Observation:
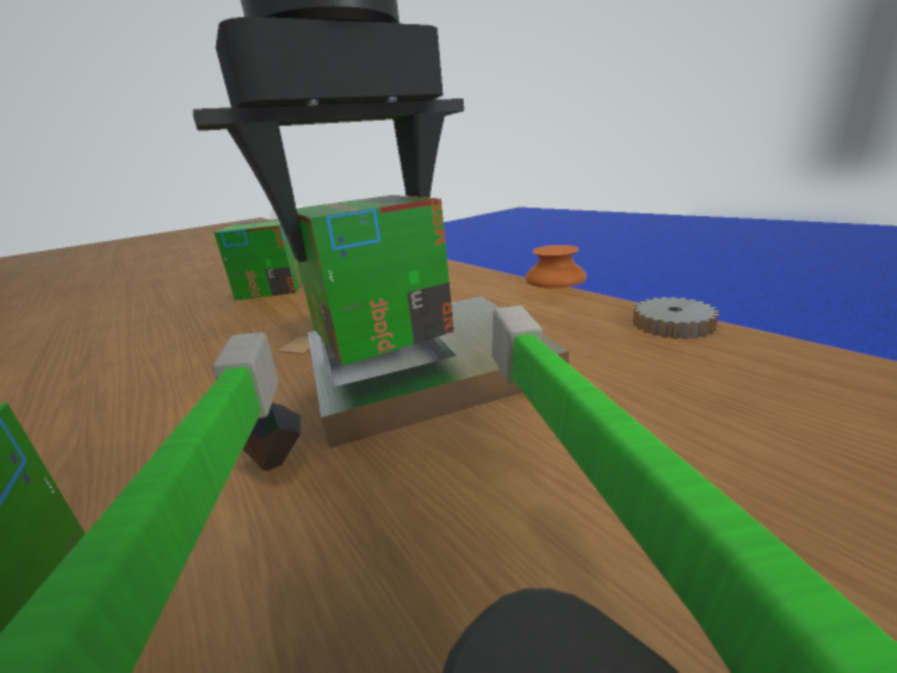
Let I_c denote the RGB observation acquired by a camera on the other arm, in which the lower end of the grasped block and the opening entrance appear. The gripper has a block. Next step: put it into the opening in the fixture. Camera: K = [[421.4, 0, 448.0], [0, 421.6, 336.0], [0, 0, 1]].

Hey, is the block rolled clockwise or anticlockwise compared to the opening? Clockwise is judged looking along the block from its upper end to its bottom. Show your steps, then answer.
Across its bottom, its midline runs from [326, 345] to [428, 316]
Matched to the opening, that would run from [325, 342] to [431, 319]
So it's rolled about 9° anticlockwise
So: anticlockwise

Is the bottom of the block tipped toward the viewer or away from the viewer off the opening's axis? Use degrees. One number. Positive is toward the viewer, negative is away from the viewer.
0

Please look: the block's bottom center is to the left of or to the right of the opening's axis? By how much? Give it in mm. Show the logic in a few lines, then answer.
Bottom at [380, 330], opening at [383, 347]
Gap along the axis ≈ 10.9 mm
Pushed straight in, it lands at [383, 348]
Its miss has a component of 0.2 px to the right
Scale that way ≈ 1.8 px/mm
Offset = 0.2 / 1.8 = 0.1 mm
So: right, 0.1 mm
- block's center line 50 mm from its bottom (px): [364, 239]
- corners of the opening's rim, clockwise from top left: [323, 340], [418, 319], [451, 355], [334, 384]
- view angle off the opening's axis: 67°
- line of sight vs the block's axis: 69°
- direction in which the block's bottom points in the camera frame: [0.09, 0.91, 0.39]
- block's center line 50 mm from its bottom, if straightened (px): [364, 239]
